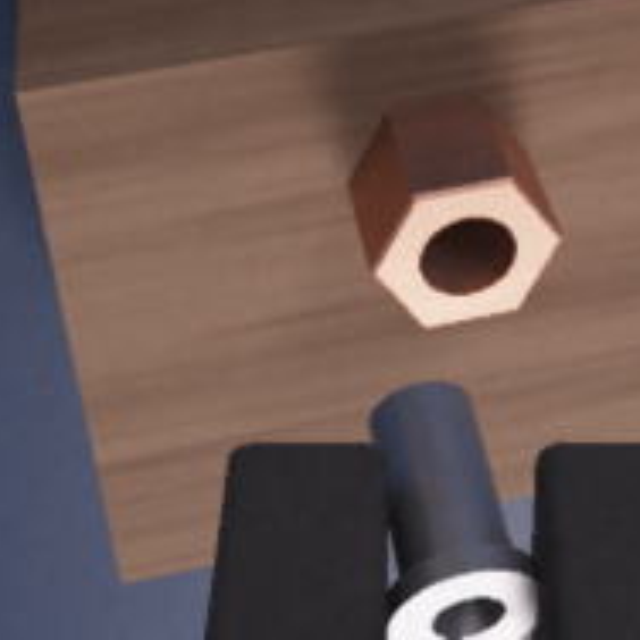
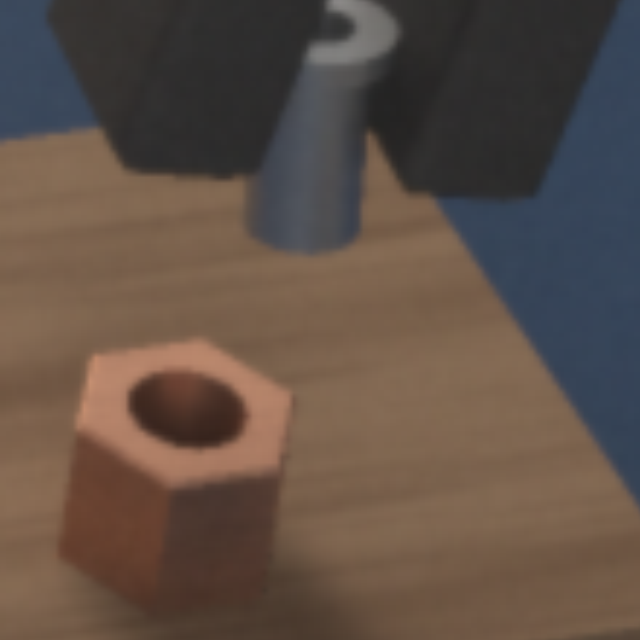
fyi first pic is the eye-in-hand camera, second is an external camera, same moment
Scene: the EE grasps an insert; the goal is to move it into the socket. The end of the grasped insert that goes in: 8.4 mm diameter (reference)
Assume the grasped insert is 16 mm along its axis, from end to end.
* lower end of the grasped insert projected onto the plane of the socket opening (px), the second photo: (273, 382)
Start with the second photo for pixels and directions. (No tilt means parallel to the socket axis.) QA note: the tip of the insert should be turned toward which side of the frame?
Left
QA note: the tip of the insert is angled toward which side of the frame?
Right
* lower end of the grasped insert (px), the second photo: (300, 225)
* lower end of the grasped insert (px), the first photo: (420, 415)
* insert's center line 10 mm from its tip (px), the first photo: (449, 535)
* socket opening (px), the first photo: (468, 256)
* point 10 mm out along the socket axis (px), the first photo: (497, 341)
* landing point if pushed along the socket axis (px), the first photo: (386, 285)
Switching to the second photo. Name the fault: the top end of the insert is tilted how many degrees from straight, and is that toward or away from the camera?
8 degrees away from the camera
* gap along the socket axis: 14.5 mm
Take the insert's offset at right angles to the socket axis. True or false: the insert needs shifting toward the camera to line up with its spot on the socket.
True
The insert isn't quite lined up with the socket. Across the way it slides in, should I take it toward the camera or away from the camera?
toward
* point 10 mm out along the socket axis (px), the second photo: (205, 300)
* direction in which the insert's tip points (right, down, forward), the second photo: [-0.02, 0.93, 0.36]
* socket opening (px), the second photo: (187, 409)
